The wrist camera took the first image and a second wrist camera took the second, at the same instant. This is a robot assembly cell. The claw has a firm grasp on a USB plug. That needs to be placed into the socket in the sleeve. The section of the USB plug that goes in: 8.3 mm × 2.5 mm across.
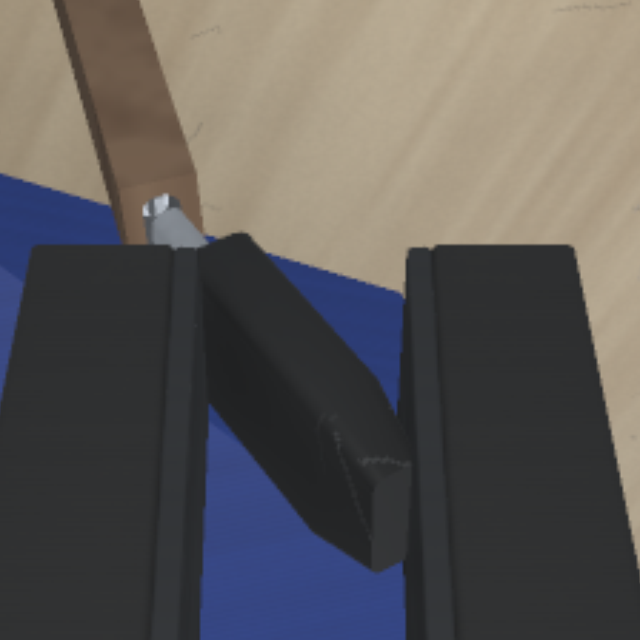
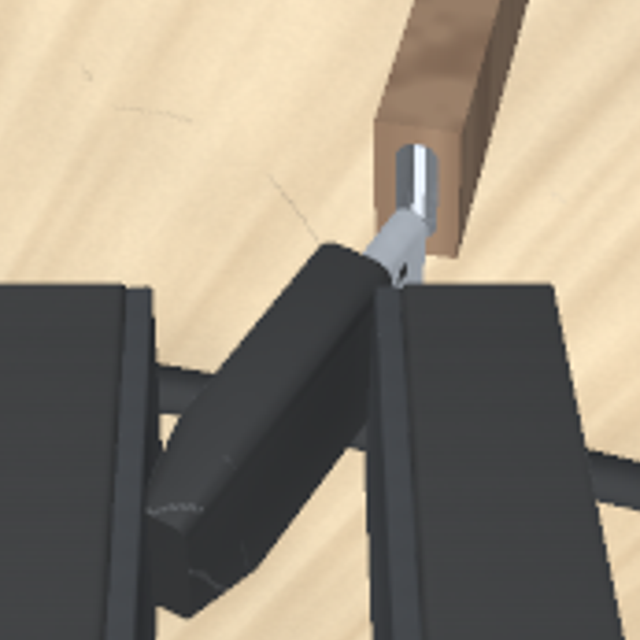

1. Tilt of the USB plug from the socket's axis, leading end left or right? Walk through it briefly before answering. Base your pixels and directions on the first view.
Leading end at (168, 249)
20 mm back along its center line: (317, 426)
If it were straight, that would be at (232, 459)
The difference has a component of 91.5 px right
At about 15.27 px/mm, that's 91.5 / 15.27 = 6.0 mm
Its tail end leans asin(6.0 / 20) = 17° that way, so its leading end points left
Answer: left

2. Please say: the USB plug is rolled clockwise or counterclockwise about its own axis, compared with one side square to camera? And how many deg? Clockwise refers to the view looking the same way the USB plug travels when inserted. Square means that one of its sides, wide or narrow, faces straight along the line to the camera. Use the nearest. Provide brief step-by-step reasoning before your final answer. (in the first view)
Across its leading end, its midline runs from (153, 256) to (183, 243)
Square to the camera, that would run from (155, 260) to (181, 238)
So it's rolled about 25° clockwise
Answer: clockwise, 25°

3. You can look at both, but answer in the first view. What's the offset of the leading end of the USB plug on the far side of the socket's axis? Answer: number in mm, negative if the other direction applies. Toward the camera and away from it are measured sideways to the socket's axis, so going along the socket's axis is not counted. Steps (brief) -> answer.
The first view: leading end at (168, 249), socket at (165, 237)
The second view: leading end at (410, 251), socket at (416, 192)
Let g be the gap along the axis, d the offset away from the first view's camera, and s the offset to the right in the first view
s ≈ -0.1 mm
In the first view it looks 0.9 mm out along the axis: 0.71 g + 0.7 d = 0.9
In the second view it looks 3.9 mm out along the axis: 0.71 g - 0.67 d + 0.21 s = 3.9
Solving: g = 3.4 mm, d = -2.2 mm
Answer: -2.2

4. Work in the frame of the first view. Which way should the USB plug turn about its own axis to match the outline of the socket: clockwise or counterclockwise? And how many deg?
counterclockwise, 3°
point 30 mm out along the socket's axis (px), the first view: (263, 556)
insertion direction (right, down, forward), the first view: [-0.25, -0.72, 0.65]
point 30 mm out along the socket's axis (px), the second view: (307, 550)
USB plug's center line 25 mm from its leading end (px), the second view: (202, 516)
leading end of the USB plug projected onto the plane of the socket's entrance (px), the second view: (420, 215)
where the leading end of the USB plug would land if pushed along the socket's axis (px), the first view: (158, 217)

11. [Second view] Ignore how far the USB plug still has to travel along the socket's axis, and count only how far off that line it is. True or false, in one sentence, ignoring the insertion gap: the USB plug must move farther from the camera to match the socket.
False, it must not move farther from the camera.

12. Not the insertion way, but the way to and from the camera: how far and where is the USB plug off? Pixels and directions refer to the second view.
2.0 mm too far from the camera
